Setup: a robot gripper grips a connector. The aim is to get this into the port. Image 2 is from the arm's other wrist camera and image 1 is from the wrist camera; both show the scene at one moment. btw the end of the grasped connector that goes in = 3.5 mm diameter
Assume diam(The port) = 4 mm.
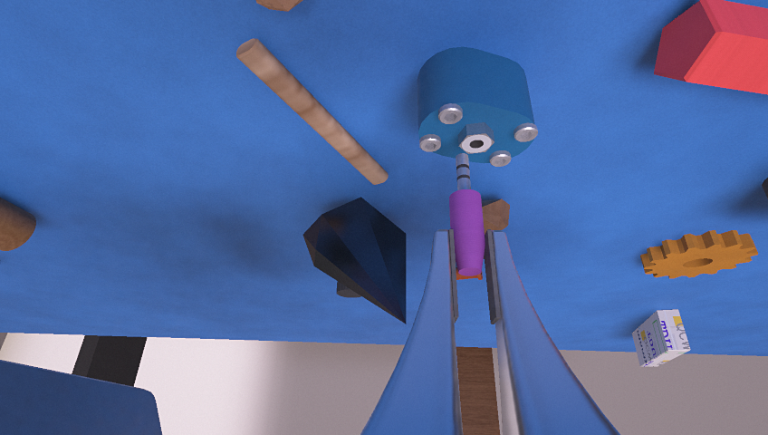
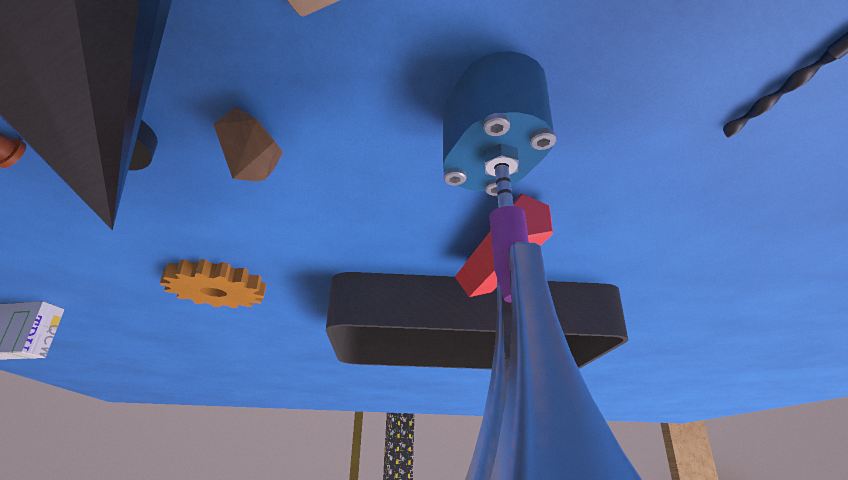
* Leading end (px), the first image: (461, 155)
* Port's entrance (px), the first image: (476, 144)
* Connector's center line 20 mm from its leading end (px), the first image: (466, 217)
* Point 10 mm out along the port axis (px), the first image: (479, 173)
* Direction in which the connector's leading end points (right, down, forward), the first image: [0.04, -0.87, 0.49]
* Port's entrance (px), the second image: (501, 167)
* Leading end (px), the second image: (501, 167)
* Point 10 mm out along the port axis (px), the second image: (503, 199)
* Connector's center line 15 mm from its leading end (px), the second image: (507, 218)
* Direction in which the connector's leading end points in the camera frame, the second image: [-0.01, -0.88, 0.47]
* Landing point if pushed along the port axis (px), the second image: (500, 157)
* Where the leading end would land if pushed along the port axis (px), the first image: (461, 146)
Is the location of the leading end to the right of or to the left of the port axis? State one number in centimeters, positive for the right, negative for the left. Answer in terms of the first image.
-0.4
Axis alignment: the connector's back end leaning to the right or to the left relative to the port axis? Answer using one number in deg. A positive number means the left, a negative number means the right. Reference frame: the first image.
0
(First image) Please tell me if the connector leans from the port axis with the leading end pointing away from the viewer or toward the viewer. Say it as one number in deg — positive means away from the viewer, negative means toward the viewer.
2
